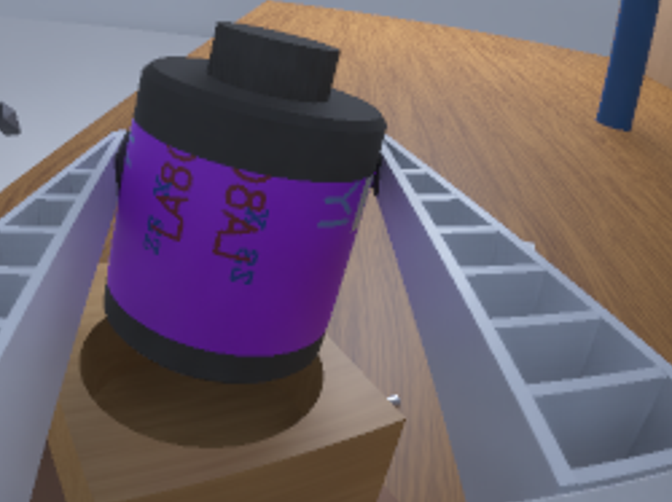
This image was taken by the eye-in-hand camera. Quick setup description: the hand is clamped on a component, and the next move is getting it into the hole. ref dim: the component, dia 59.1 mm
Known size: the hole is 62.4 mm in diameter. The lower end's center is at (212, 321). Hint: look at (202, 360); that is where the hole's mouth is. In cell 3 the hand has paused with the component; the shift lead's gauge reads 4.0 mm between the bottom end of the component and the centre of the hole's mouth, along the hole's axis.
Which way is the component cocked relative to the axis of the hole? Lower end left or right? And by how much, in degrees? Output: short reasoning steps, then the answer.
Lower end at (212, 321)
50 mm back along its center line: (253, 144)
If it were straight, that would be at (229, 145)
The difference has a component of 24.8 px right
At about 4.22 px/mm, that's 24.8 / 4.22 = 5.9 mm
Its upper end leans asin(5.9 / 50) = 7° that way, so its lower end points left
=> 7° left
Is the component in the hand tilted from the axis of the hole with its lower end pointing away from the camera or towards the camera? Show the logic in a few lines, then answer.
If it were straight, the component would be seen about 55° from end-on
It's seen about 59° from end-on
Its upper end leans 59 - 55 = 4° away from the camera, so its lower end points towards the camera
=> towards
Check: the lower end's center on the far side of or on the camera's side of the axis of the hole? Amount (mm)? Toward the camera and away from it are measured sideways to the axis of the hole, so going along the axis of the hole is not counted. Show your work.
Lower end at (212, 321), hole at (202, 360)
Gap along the axis ≈ 4.0 mm
Pushed straight in, it lands at (211, 332)
Its miss has a component of 27.9 px away from the camera
Scale that way ≈ 2.28 px/mm
Offset = 27.9 / 2.28 = 12.2 mm
=> 12.2 mm to the far side
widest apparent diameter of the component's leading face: 206 px
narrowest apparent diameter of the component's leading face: 104 px
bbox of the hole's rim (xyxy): [79, 294, 323, 447]
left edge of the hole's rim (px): (82, 346)
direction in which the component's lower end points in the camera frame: [-0.22, 0.94, 0.26]
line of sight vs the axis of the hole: 51°
